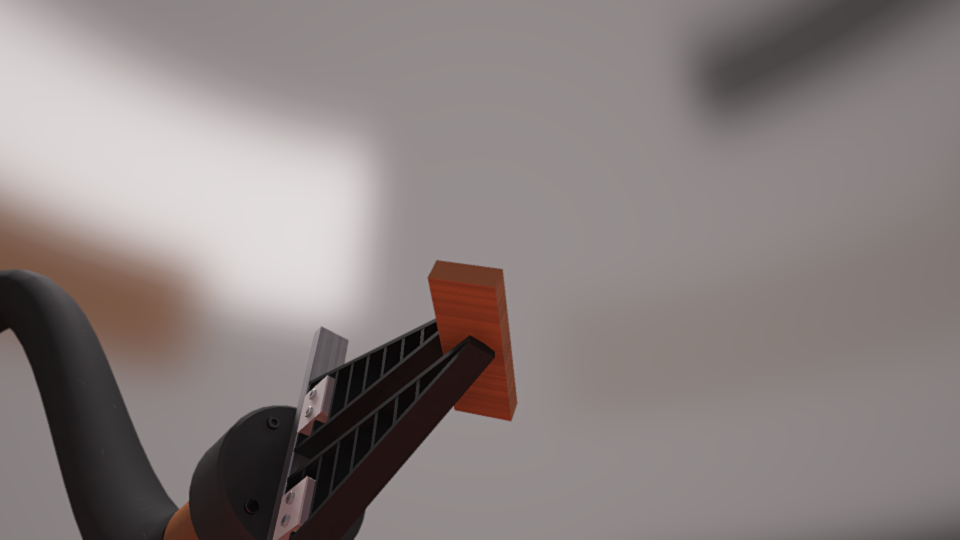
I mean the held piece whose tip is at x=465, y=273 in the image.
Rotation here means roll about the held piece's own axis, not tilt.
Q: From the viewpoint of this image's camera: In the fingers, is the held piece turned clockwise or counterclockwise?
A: Clockwise
